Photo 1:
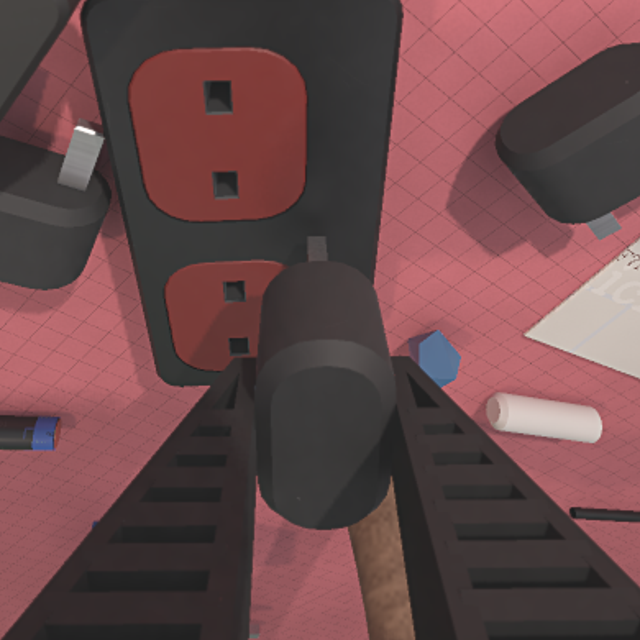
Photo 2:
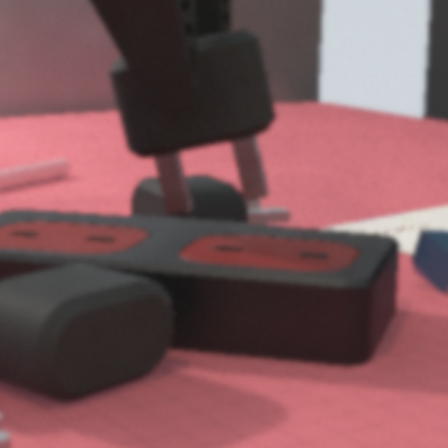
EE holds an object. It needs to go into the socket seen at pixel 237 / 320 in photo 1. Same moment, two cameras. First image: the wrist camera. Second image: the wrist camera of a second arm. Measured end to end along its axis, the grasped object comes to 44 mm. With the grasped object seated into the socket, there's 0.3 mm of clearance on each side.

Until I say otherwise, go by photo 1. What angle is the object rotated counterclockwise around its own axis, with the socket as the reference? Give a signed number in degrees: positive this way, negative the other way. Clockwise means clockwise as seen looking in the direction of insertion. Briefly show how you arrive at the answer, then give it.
Across its leading end, its midline runs from (307, 289) to (324, 288)
Matched to the socket, that would run from (307, 289) to (324, 288)
So it's rolled about 0°
Answer: 0

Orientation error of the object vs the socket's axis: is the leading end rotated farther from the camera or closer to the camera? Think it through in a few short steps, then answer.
Leading end at (315, 288)
30 mm back along its center line: (321, 386)
If it were straight, that would be at (330, 412)
The difference has a component of 22.0 px closer to the camera
At about 3.03 px/mm, that's 22.0 / 3.03 = 7.3 mm
Its rear end leans asin(7.3 / 30) = 14° that way, so its leading end points farther from the camera
Answer: Farther

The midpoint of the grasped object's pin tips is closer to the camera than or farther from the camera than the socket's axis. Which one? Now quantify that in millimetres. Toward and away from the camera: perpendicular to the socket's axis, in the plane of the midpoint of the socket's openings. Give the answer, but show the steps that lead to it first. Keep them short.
Photo 1: leading end at (315, 288), socket at (237, 320)
Photo 2: leading end at (218, 205), socket at (270, 251)
Let g be the gap along the axis, d the offset away from photo 1's camera, and s the offset to the right in photo 1
s ≈ 19.5 mm
In photo 1 it looks -6.8 mm out along the axis: 0.79 g + 0.61 d - 0.05 s = -6.8
In photo 2 it looks -14.2 mm across the axis (right is positive): 0.98 d + 0.22 s = -14.2
Solving: g = 7.2 mm, d = -18.9 mm
Answer: 18.9 mm closer
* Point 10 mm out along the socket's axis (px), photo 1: (236, 354)
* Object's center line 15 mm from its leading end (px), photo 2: (205, 151)
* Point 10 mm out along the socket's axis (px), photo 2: (271, 212)
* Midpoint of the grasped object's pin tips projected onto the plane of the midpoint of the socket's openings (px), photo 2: (217, 231)
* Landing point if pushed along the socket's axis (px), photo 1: (313, 265)

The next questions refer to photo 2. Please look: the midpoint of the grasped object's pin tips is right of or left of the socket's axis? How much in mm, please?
13.7 mm left

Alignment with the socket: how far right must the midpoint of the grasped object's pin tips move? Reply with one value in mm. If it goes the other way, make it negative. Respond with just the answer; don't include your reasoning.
+13.7
